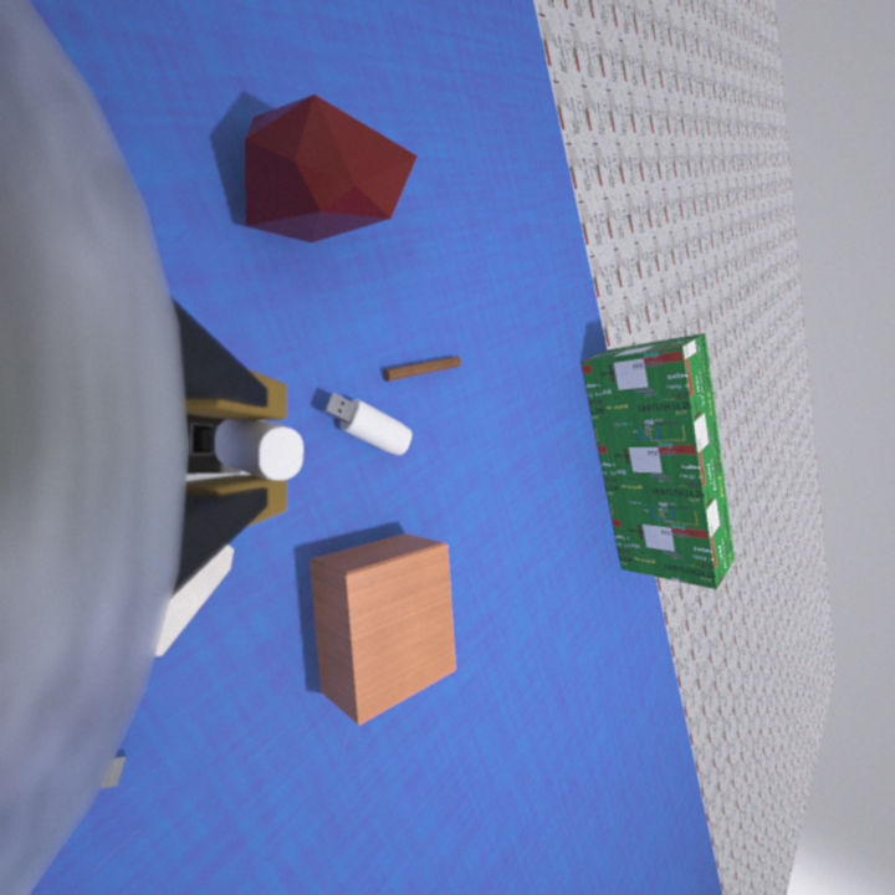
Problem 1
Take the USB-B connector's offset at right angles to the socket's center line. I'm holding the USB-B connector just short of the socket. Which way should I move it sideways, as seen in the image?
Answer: Left.
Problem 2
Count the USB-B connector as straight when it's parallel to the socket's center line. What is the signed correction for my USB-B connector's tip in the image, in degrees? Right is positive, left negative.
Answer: 3°
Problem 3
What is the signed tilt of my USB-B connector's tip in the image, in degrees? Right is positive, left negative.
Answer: -3°
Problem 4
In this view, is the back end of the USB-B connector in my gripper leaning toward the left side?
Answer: No
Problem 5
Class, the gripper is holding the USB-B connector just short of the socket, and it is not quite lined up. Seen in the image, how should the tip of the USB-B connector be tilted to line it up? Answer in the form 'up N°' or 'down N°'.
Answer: down 6°
